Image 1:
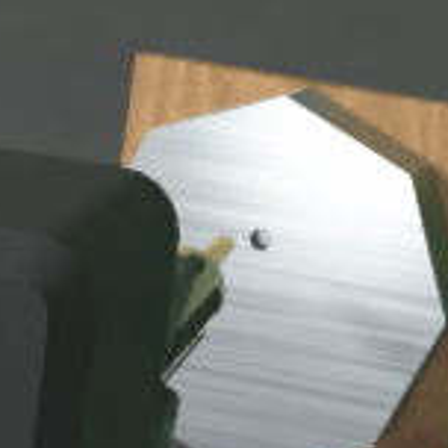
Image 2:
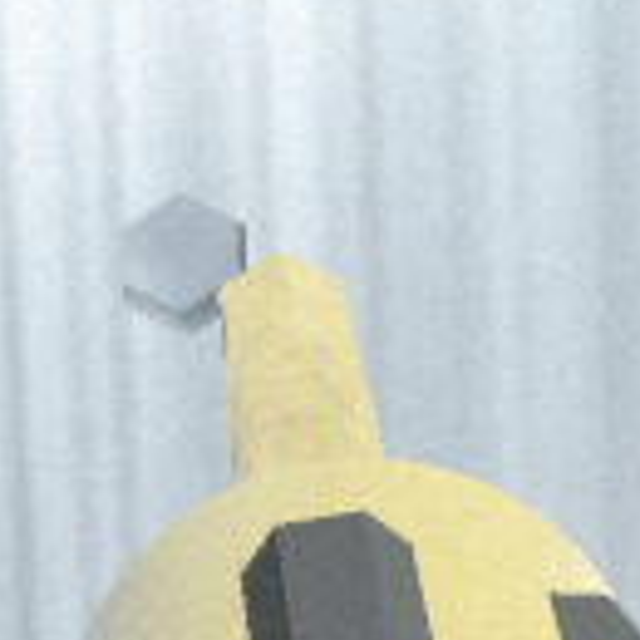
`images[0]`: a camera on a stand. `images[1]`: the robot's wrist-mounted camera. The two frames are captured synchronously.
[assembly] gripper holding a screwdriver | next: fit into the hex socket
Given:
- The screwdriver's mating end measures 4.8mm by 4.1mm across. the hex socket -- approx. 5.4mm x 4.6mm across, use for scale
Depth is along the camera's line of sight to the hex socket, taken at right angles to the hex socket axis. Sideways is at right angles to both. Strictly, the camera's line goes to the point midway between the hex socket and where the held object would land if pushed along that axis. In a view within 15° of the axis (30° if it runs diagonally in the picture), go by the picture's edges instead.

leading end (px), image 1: (224, 244)
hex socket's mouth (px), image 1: (260, 239)
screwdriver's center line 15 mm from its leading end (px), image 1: (209, 260)
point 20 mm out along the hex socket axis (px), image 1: (229, 256)
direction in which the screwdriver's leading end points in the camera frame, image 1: [0.05, -0.04, 1.00]
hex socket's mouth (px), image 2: (184, 264)
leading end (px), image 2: (281, 316)
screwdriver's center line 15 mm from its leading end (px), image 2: (307, 460)
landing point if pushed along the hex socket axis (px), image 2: (249, 225)
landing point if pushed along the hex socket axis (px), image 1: (256, 227)
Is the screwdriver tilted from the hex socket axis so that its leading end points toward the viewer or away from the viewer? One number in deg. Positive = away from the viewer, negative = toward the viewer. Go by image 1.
6
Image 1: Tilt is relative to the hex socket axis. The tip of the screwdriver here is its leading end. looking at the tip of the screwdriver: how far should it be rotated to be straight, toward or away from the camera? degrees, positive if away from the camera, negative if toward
-6°
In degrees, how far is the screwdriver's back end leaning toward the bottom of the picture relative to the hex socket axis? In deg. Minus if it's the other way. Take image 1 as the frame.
5
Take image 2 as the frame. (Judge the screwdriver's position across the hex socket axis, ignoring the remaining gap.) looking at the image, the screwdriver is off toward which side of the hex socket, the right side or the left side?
the right side
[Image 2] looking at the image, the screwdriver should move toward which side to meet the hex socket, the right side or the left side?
the left side
